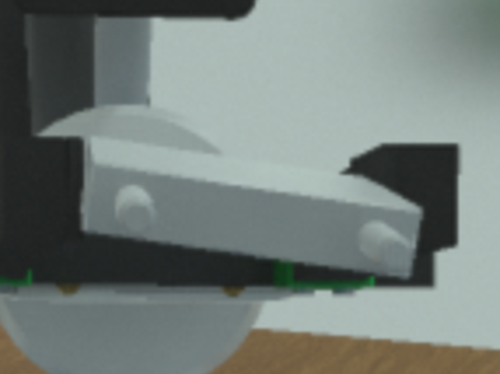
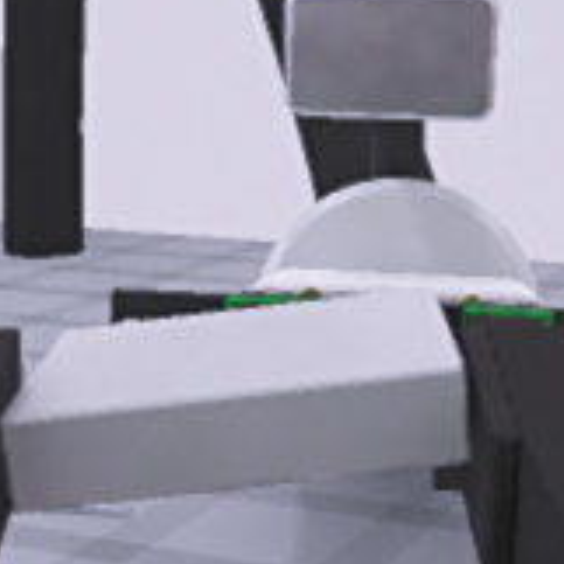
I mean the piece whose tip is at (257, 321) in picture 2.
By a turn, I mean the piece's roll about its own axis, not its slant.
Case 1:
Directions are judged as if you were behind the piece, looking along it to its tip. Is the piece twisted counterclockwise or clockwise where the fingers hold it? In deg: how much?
7 degrees counterclockwise
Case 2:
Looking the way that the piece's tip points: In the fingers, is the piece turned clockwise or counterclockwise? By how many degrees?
7 degrees counterclockwise
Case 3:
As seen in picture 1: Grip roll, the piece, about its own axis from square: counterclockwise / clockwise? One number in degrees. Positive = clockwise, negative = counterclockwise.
7
